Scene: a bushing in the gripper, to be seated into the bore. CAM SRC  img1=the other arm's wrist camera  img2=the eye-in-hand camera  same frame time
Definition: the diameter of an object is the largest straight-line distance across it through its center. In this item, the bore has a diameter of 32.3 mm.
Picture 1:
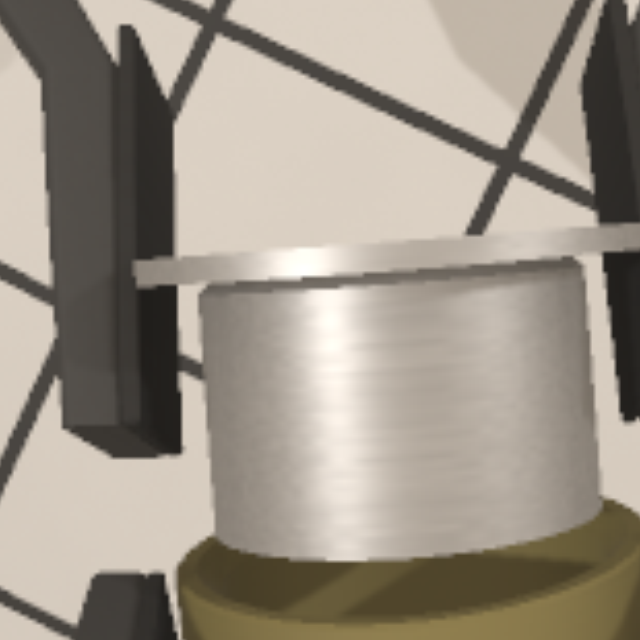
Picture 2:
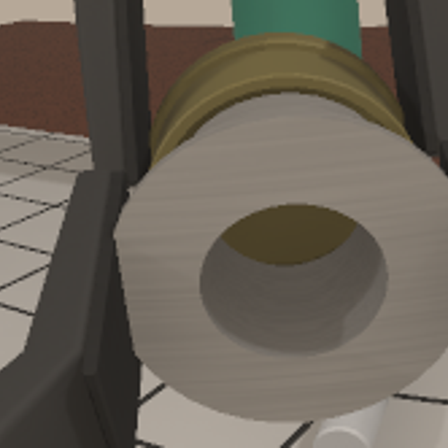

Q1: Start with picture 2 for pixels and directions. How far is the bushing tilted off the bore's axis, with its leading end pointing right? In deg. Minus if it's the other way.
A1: 2

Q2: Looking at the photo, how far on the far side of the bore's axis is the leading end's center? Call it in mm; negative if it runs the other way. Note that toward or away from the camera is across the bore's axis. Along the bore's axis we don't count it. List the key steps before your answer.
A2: Picture 2: leading end at (286, 199), bore at (286, 209)
Picture 1: leading end at (408, 519), bore at (411, 544)
Let g be the gap along the axis, d the offset away from picture 2's camera, and s the offset to the right in picture 2
s ≈ 0.2 mm
In picture 2 it looks -1.3 mm out along the axis: 0.37 g + 0.93 d = -1.3
In picture 1 it looks 2.1 mm out along the axis: 0.96 g + 0.29 d - 0.02 s = 2.1
Solving: g = 3.0 mm, d = -2.6 mm
Answer: -2.6

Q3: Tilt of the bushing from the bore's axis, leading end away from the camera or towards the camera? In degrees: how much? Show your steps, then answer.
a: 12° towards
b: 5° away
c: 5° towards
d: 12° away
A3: If it were straight, the bushing would be seen about 21° from end-on
It's seen about 26° from end-on
Its back end leans 26 - 21 = 5° away from the camera, so its leading end points towards the camera
Answer: c

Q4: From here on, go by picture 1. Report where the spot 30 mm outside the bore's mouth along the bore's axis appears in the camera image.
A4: (377, 195)

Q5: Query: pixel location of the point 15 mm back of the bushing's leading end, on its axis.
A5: (395, 341)

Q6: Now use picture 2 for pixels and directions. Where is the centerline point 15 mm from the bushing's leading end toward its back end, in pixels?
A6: (291, 252)

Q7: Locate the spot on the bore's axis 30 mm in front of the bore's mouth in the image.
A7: (301, 304)

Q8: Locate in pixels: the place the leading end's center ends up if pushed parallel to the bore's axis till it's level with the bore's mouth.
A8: (285, 192)

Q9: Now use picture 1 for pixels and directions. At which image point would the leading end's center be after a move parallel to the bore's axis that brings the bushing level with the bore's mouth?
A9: (412, 553)
